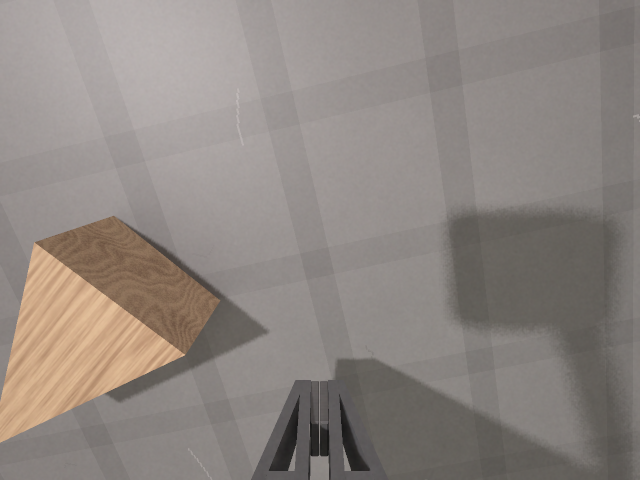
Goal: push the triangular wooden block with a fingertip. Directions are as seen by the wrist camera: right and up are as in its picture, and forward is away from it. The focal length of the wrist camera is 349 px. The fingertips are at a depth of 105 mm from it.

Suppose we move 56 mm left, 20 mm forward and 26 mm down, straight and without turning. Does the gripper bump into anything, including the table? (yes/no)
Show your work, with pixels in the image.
Path of the gripper's tip: (319, 396) to (164, 442)
Height above the table: 24 mm to 11 mm
Nothing is in the way.
Answer: no

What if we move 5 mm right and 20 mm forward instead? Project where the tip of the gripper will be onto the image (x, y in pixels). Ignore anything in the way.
(332, 371)

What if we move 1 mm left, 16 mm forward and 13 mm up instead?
(315, 339)

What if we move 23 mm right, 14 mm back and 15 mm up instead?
(407, 364)

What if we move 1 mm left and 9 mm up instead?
(317, 366)

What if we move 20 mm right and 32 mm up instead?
(386, 291)
